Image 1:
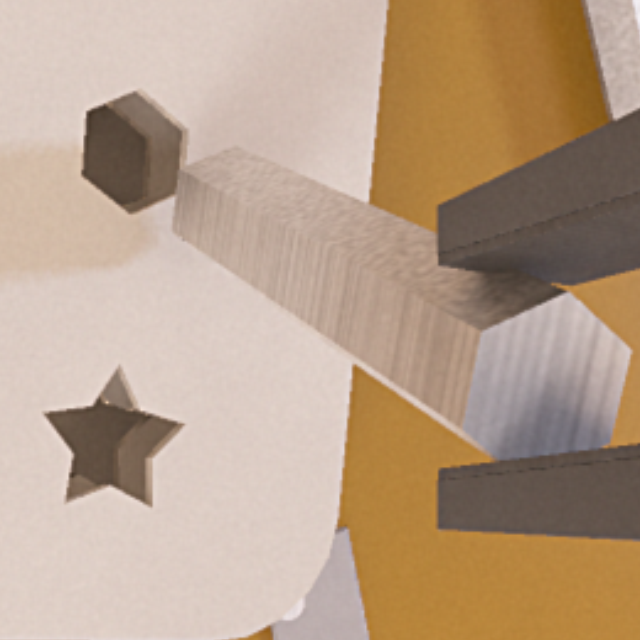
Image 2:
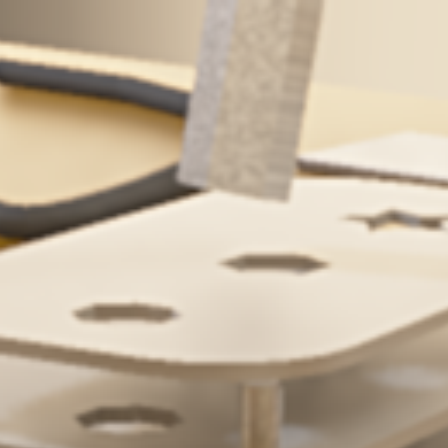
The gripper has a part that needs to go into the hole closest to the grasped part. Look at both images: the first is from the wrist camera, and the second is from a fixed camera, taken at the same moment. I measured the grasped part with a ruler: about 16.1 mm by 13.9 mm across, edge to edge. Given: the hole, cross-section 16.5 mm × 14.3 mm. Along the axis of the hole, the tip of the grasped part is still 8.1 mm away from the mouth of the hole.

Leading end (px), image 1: [226, 207]
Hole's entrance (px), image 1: [135, 152]
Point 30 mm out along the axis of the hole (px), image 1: [223, 135]
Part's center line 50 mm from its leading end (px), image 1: [357, 281]
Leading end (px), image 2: [233, 192]
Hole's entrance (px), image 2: [274, 263]
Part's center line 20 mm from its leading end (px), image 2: [257, 50]
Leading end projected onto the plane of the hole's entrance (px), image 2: [234, 248]
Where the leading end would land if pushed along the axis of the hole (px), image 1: [203, 209]

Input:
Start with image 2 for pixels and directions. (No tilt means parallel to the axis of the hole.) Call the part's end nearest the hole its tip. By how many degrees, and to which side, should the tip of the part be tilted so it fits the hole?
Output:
10.5° to the right

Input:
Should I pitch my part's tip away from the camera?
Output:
Yes.

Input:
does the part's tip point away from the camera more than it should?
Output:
no

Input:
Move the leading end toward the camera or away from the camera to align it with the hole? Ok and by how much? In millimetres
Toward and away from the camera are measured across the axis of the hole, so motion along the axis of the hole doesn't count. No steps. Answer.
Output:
Toward, 10.3 mm

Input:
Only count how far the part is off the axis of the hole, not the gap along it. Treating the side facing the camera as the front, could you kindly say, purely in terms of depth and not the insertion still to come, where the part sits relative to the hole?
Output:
Behind it
